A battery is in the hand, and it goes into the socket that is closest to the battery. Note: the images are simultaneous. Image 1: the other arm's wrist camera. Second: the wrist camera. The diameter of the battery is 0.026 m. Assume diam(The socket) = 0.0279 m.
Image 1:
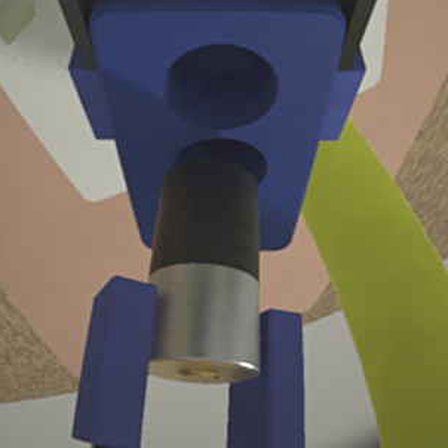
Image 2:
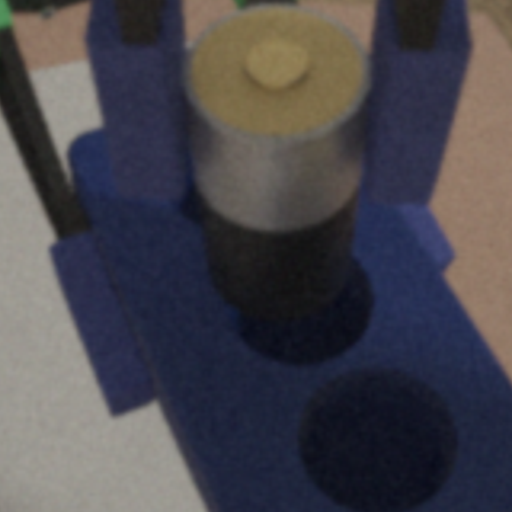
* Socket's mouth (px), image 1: [219, 169]
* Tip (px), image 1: [210, 188]
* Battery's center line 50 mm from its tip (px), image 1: [197, 373]
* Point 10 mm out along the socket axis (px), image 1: [219, 198]
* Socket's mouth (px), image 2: [299, 297]
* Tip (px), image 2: [278, 258]
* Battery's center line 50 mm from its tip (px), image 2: [276, 67]
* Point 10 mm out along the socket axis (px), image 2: [302, 270]
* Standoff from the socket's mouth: 9.7 mm
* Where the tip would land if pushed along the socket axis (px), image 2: [276, 284]
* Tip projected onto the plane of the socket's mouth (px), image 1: [210, 160]
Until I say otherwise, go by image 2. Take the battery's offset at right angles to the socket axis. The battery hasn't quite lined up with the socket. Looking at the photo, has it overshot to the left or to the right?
It has overshot to the left.
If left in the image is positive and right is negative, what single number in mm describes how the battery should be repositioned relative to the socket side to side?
-4.5 mm
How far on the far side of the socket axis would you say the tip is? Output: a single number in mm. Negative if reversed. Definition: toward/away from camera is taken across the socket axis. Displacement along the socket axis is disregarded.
2.3
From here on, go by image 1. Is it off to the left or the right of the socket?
left
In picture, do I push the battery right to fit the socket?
Yes
